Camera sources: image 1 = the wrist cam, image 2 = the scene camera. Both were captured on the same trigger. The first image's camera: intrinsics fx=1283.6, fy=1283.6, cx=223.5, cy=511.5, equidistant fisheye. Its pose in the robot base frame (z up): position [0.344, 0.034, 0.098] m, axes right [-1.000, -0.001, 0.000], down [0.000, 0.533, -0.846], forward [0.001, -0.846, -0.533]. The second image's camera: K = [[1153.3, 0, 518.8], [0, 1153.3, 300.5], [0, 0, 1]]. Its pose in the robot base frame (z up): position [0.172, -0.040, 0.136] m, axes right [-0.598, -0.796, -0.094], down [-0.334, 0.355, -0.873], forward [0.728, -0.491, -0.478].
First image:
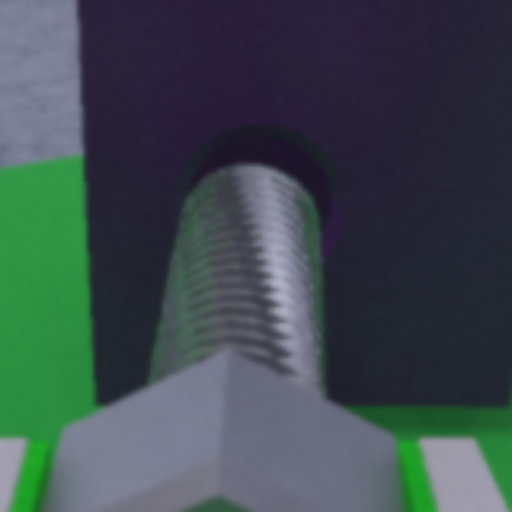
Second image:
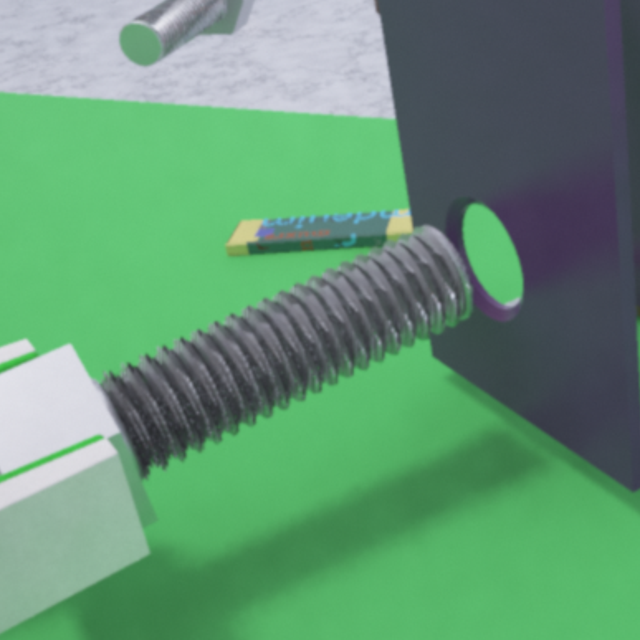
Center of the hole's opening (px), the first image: (260, 207)
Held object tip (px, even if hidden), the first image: (249, 225)
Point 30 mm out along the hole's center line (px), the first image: (266, 283)
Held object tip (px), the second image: (446, 271)
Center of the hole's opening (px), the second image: (482, 259)
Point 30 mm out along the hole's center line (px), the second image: (345, 316)
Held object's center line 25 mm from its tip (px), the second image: (330, 327)
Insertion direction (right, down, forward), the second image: [0.80, -0.36, 0.49]
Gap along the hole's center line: 7.2 mm
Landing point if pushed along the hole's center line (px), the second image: (477, 258)
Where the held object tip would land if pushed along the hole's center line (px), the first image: (248, 209)
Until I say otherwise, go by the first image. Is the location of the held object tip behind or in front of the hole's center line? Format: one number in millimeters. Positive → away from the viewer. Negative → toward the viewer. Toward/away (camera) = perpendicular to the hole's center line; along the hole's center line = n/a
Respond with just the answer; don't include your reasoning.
0.2
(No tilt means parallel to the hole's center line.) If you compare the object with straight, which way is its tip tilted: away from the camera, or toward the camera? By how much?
Toward the camera, 5 degrees
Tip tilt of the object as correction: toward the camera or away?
As correction, the tip should be tilted 5° away from the camera.
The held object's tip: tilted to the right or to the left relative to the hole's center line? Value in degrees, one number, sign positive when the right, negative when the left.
3
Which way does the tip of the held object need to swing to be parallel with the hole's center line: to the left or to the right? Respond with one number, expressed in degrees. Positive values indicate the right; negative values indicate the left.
-3
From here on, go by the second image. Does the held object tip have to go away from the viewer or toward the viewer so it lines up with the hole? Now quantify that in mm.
1.7 mm toward
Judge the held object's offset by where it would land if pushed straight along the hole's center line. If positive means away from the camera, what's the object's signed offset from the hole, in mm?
+1.7 mm
